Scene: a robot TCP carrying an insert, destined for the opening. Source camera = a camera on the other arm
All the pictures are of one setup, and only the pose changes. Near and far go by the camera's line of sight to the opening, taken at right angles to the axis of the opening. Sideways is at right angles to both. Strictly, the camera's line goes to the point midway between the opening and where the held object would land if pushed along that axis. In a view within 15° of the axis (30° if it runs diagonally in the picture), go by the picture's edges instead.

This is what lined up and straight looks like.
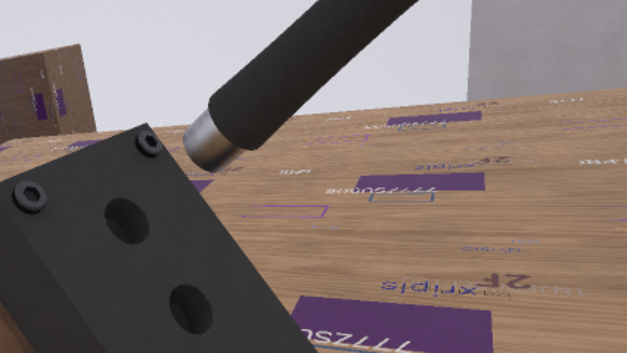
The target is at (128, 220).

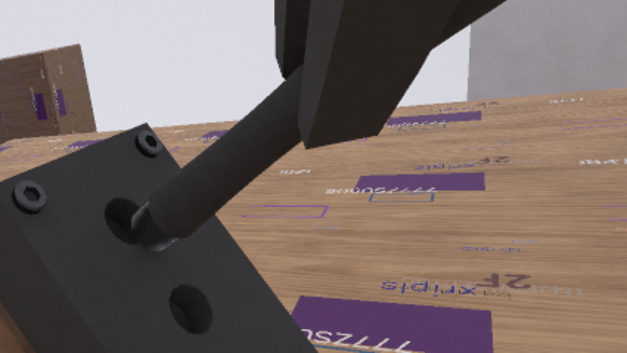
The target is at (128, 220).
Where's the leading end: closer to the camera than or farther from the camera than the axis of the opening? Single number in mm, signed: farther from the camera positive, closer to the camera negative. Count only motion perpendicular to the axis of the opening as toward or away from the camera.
1
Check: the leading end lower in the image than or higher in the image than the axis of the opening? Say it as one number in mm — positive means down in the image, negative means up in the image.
5

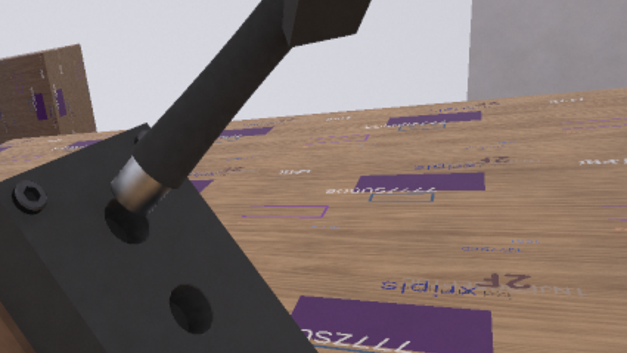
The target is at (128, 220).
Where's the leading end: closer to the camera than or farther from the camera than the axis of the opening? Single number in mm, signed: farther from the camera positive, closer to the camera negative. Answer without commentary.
-3
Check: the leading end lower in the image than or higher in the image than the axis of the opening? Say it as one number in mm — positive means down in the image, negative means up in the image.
-3

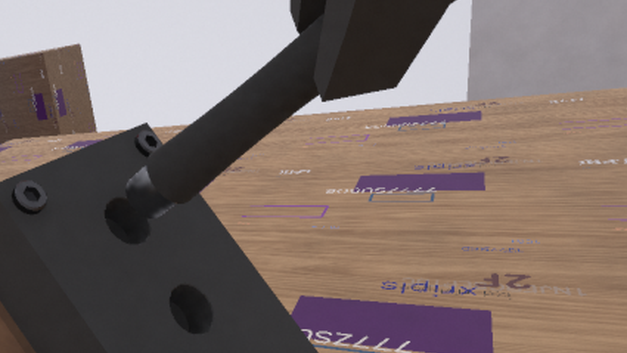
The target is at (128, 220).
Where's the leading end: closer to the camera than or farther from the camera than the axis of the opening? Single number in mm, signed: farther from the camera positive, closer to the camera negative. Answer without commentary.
1
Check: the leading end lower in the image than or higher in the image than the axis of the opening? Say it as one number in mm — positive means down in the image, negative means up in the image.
-1

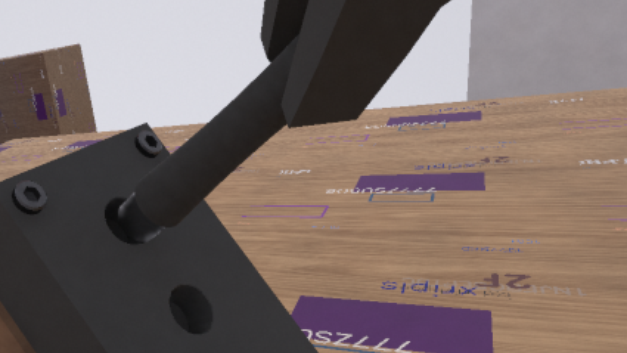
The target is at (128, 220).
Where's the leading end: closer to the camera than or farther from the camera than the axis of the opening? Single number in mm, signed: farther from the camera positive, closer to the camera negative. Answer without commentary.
1
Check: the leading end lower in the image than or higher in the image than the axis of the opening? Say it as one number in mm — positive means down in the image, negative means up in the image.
1

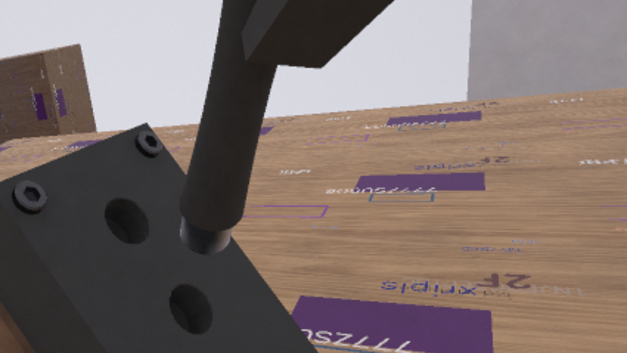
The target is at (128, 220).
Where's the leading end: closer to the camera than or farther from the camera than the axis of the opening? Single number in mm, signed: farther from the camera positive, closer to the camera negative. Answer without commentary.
1
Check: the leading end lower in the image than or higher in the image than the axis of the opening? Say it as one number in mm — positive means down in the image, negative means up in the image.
12
